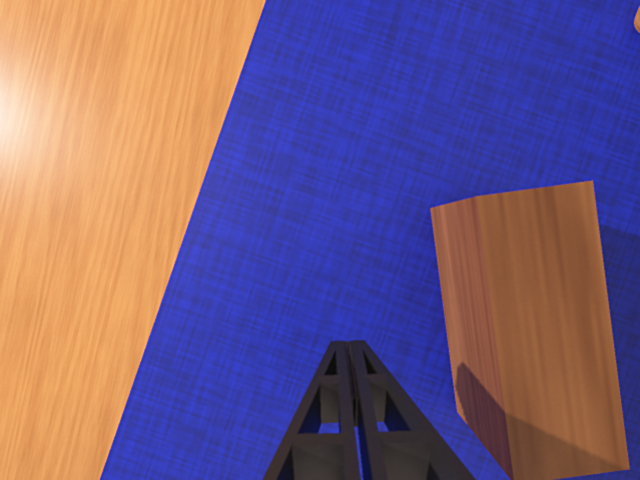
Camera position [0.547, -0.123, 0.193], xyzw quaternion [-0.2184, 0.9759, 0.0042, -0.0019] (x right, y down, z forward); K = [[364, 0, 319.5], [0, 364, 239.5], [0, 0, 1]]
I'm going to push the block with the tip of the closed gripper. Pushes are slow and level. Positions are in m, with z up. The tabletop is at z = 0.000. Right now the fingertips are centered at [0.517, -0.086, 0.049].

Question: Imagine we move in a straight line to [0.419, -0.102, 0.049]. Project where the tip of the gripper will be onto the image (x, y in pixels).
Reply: [586, 420]

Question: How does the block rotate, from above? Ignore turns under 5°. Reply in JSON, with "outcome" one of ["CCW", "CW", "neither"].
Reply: {"outcome": "CCW"}
